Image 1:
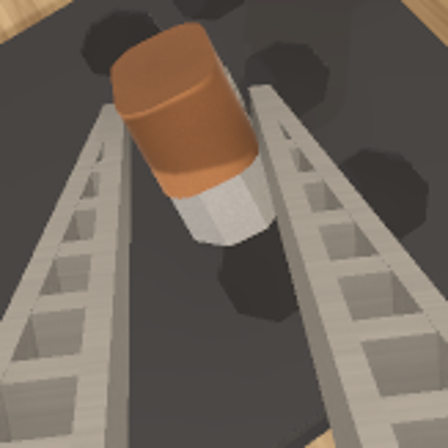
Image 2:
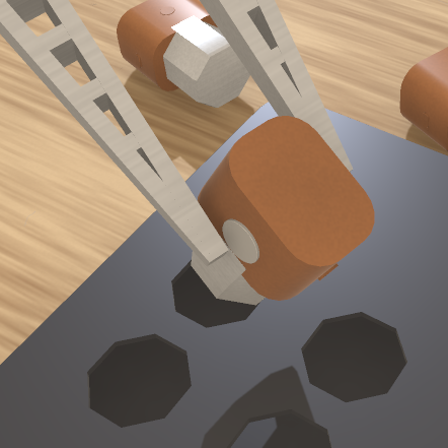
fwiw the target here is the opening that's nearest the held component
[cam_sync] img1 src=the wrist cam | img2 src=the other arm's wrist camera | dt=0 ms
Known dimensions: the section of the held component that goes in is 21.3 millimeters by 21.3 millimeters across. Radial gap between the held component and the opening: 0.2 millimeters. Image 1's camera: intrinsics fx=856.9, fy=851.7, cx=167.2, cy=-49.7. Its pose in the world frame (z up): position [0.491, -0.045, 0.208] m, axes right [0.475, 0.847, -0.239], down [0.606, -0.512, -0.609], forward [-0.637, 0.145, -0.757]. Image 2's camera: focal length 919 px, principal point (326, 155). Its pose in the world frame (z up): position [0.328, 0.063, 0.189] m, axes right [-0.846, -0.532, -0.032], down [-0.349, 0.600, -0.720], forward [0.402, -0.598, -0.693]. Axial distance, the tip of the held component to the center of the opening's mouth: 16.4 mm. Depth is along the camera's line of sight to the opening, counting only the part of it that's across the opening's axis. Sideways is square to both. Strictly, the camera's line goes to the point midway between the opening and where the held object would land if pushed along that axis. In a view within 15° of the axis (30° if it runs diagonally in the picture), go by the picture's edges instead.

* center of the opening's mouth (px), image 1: (269, 267)
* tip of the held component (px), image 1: (238, 207)
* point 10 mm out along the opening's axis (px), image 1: (261, 251)
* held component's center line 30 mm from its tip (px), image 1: (177, 95)
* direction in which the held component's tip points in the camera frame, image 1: [0.43, 0.84, 0.32]
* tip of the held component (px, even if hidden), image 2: (238, 256)
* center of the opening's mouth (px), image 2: (219, 286)
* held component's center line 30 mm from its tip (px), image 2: (288, 204)
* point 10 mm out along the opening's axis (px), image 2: (214, 259)
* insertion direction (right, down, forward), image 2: [0.03, 0.72, 0.69]
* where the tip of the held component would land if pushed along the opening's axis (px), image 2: (245, 302)
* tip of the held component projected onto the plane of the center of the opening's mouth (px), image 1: (251, 235)
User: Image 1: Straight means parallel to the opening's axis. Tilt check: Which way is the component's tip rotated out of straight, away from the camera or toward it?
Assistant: The tip is rotated 30.9° toward the camera.
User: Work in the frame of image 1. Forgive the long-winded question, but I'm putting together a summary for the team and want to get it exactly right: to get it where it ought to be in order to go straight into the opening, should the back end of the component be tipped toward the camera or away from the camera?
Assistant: Toward
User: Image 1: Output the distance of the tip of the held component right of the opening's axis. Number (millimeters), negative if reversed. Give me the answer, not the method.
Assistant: -0.6
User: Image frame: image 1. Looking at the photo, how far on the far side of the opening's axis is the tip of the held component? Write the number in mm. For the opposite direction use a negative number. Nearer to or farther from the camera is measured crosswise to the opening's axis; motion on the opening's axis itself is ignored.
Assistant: 8.0
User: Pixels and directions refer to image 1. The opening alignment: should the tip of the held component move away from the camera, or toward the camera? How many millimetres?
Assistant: toward, 8.0 mm
